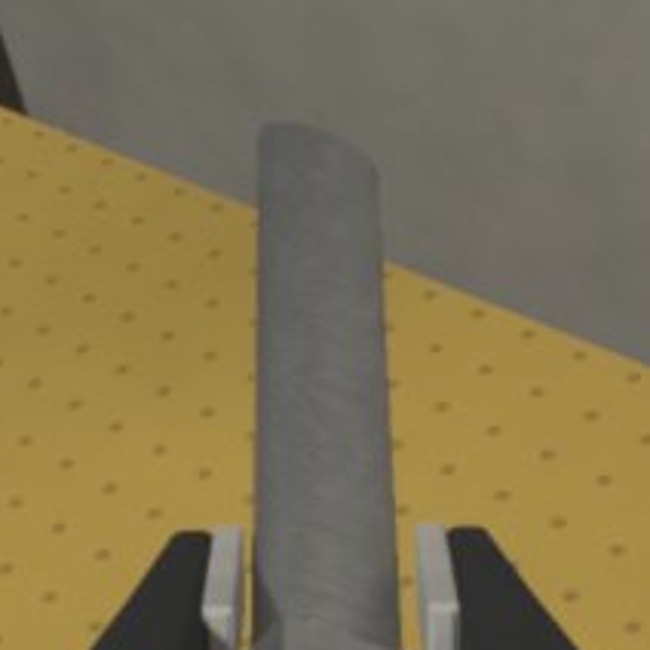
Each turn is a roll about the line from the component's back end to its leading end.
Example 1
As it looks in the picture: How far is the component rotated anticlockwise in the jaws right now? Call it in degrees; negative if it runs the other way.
-32
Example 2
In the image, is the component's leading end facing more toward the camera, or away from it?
Away
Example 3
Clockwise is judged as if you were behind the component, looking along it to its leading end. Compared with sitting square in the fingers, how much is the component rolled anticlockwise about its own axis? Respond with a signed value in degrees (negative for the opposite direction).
-32
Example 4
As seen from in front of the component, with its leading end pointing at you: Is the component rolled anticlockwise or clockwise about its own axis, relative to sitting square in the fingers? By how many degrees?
Anticlockwise, 32 deg
